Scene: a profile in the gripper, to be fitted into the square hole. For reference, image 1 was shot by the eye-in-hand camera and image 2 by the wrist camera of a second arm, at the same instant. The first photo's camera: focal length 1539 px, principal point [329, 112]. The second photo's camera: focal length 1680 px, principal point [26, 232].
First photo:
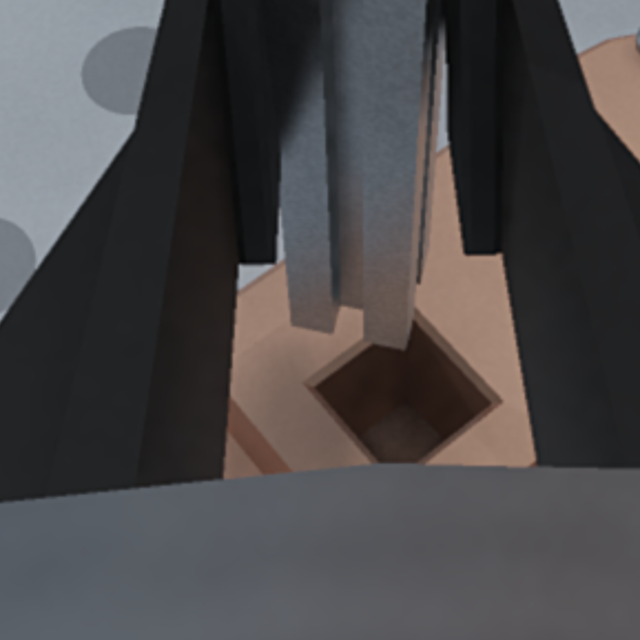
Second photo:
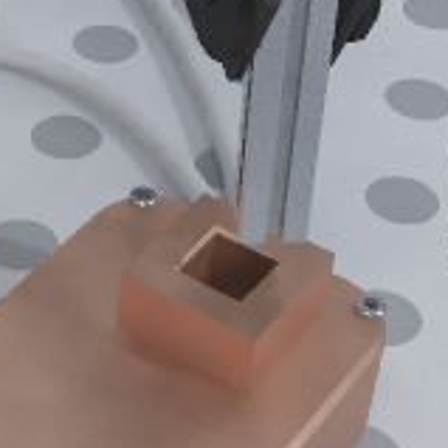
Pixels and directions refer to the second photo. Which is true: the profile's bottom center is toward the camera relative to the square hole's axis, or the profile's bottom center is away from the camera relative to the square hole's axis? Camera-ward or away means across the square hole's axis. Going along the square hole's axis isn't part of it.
Toward
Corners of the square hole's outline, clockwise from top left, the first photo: [313, 383], [410, 311], [493, 400], [394, 477]
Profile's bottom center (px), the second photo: [268, 222]
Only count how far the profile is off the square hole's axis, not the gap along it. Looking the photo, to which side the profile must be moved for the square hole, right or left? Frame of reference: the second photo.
Left
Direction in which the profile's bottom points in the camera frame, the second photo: [0.00, 0.77, 0.63]
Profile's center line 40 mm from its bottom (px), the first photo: [360, 15]
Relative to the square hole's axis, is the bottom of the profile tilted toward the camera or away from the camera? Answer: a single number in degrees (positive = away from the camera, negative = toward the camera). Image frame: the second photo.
-2
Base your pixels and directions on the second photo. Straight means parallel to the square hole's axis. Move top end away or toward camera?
toward
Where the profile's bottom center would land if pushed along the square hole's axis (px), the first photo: [362, 346]
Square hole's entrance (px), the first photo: [402, 392]
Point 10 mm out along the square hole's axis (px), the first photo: [403, 343]
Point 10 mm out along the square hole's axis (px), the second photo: [235, 215]
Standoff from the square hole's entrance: 12 mm
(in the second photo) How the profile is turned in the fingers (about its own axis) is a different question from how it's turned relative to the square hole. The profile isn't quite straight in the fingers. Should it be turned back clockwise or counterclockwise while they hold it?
It should be turned back counterclockwise, 15 degrees.
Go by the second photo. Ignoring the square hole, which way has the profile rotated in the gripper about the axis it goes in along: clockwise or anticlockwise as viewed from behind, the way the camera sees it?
clockwise
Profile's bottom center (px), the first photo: [361, 286]
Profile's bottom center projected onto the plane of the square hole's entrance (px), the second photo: [260, 278]
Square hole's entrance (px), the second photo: [228, 263]
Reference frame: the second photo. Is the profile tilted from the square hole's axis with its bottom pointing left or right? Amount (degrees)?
Right, 2°
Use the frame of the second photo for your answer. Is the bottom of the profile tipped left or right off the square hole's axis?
Right
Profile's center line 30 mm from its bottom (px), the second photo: [287, 57]
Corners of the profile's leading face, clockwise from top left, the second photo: [232, 202], [296, 201], [306, 242], [240, 243]
